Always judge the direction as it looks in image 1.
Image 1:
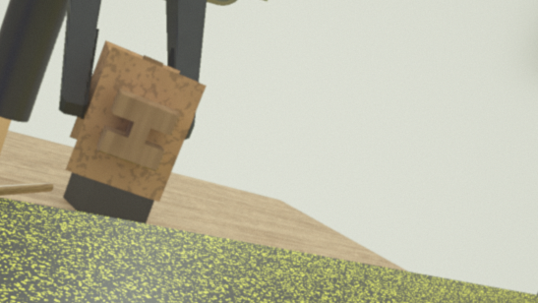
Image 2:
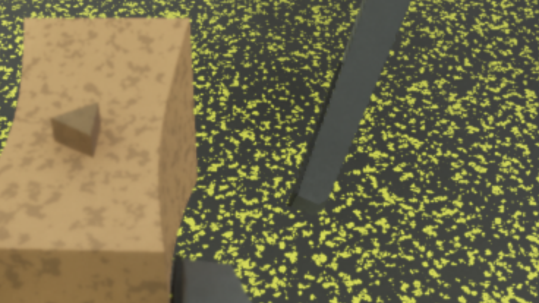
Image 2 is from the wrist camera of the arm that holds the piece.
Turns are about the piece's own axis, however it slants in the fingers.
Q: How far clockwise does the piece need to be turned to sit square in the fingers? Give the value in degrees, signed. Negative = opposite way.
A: -9
